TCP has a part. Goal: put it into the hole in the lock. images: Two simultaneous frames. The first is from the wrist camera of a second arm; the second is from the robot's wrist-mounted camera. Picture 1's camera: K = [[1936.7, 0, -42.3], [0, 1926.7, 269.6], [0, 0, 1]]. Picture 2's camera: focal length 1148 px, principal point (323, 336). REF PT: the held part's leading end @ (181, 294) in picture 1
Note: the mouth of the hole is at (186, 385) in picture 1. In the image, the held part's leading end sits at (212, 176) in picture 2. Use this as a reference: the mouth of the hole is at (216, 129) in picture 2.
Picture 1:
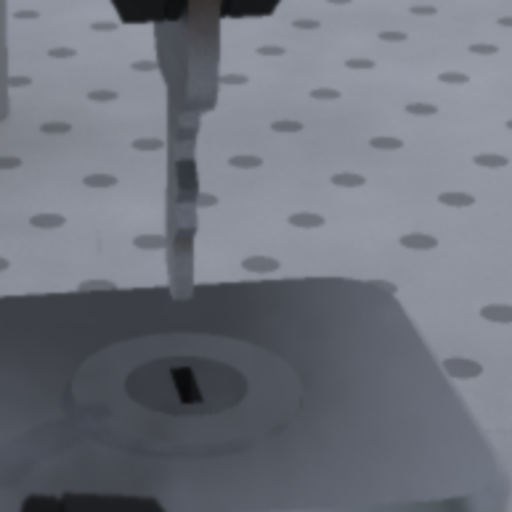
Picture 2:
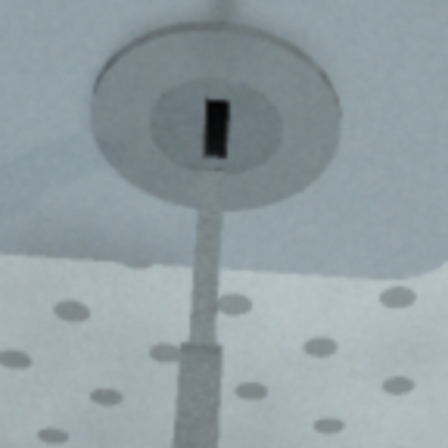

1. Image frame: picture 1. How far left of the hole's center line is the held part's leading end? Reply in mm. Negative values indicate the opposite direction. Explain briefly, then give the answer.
Tip at (181, 294), hole at (186, 385)
Gap along the axis ≈ 10.2 mm
Pushed straight in, it lands at (179, 371)
Its miss has a component of 6.5 px left
Scale that way ≈ 8.56 px/mm
Offset = 6.5 / 8.56 = 0.8 mm
Answer: 0.8

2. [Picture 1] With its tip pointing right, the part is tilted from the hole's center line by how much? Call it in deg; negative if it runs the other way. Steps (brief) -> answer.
Tip at (181, 294)
30 mm back along its center line: (184, 49)
If it were straight, that would be at (184, 49)
The difference has a component of 0.0 px left
At about 9.19 px/mm, that's 0.0 / 9.19 = 0.0 mm
Its tail end leans asin(0.0 / 30) = 0° that way
Answer: 0

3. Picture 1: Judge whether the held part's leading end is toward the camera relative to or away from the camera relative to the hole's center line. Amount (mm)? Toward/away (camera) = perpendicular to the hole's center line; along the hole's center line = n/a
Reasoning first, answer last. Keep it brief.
Picture 1: tip at (181, 294), hole at (186, 385)
Picture 2: tip at (212, 176), hole at (216, 129)
Let g be the gap along the axis, d the offset away from picture 1's camera, and s the offset to the right in picture 1
s ≈ -0.8 mm
In picture 1 it looks 10.6 mm out along the axis: 0.88 g + 0.48 d = 10.6
In picture 2 it looks 4.7 mm out along the axis: 0.71 g - 0.69 d + 0.13 s = 4.7
Solving: g = 10.1 mm, d = 3.5 mm
Answer: Away, 3.5 mm

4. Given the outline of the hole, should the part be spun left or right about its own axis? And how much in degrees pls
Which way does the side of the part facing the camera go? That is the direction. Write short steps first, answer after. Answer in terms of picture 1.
Across its tip, its midline runs from (171, 295) to (190, 293)
Matched to the hole, that would run from (171, 295) to (190, 293)
So it's rolled about 0°
Answer: 0°
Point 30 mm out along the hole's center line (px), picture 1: (190, 147)
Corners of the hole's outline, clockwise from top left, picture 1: (169, 368), (190, 367), (204, 402), (181, 404)
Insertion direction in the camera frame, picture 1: [0.04, 0.90, 0.43]
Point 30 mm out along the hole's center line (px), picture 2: (202, 362)
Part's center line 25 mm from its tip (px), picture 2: (199, 389)
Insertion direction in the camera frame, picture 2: [-0.01, -0.82, 0.57]
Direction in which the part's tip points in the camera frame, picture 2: [-0.01, -0.82, 0.57]
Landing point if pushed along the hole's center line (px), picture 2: (216, 104)

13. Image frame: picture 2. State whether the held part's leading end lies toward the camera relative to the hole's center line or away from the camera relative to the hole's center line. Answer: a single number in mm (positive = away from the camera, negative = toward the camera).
-3.5

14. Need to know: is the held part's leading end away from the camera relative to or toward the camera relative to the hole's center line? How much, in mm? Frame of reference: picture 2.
Toward, 3.5 mm
